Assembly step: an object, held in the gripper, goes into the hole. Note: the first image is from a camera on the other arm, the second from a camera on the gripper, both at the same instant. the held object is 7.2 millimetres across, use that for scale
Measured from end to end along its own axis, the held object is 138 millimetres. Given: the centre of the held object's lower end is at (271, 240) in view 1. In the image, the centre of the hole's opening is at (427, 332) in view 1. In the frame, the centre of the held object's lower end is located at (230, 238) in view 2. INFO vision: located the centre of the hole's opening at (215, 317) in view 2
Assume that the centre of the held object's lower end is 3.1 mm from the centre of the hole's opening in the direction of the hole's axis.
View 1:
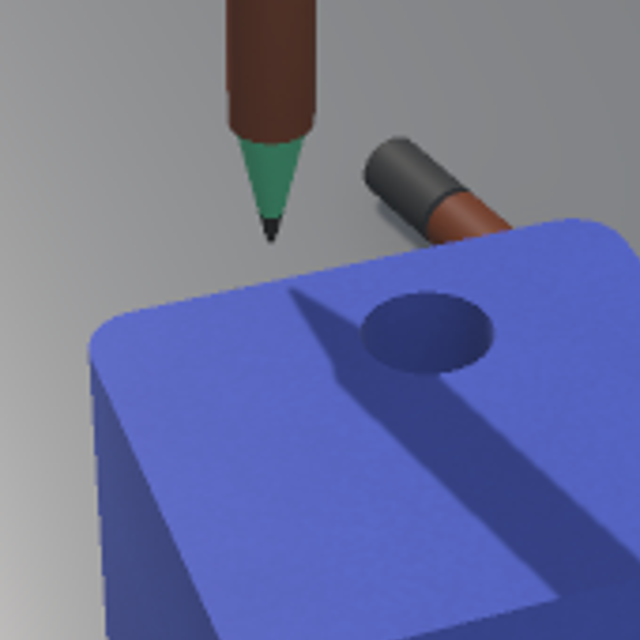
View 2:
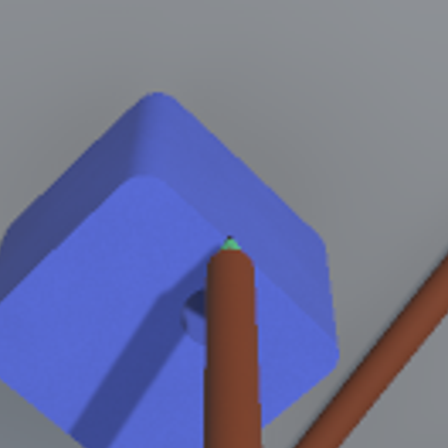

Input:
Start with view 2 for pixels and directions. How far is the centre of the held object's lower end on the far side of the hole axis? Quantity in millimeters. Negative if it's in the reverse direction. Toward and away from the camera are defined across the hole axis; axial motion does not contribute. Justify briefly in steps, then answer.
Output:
View 2: leading end at (230, 238), hole at (215, 317)
View 1: leading end at (271, 240), hole at (427, 332)
Let g be the gap along the axis, d the offset away from view 2's camera, and s the offset to the right in view 2
s ≈ 2.1 mm
In view 2 it looks -12.5 mm out along the axis: 0.43 g + 0.9 d - 0.01 s = -12.5
In view 1 it looks 7.5 mm out along the axis: 0.8 g - 0.25 d + 0.55 s = 7.5
Solving: g = 3.1 mm, d = -15.4 mm
So: -15.4
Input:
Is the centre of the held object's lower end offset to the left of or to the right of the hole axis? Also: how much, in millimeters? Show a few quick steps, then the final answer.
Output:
Leading end at (230, 238), hole at (215, 317)
Gap along the axis ≈ 3.1 mm
Pushed straight in, it lands at (230, 230)
Its miss has a component of 13.3 px to the right
Scale that way ≈ 6.3 px/mm
Offset = 13.3 / 6.3 = 2.1 mm
So: 2.1 mm right
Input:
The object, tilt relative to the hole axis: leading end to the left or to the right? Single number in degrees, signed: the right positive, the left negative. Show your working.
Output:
Leading end at (230, 238)
50 mm back along its center line: (232, 395)
If it were straight, that would be at (228, 389)
The difference has a component of 3.7 px to the right
At about 7.86 px/mm, that's 3.7 / 7.86 = 0.5 mm
Its back end leans asin(0.5 / 50) = 1° that way, so its leading end points to the left
So: -1
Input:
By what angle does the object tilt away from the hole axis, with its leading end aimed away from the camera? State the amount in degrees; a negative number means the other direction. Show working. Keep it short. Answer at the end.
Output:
Leading end at (230, 238)
50 mm back along its center line: (232, 395)
If it were straight, that would be at (228, 389)
The difference has a component of 5.9 px further from the camera
At about 6.87 px/mm, that's 5.9 / 6.87 = 0.9 mm
Its back end leans asin(0.9 / 50) = 1° that way, so its leading end points nearer to the camera
So: -1
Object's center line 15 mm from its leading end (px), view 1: (271, 89)
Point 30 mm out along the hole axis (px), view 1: (430, 19)
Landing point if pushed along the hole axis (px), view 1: (271, 270)
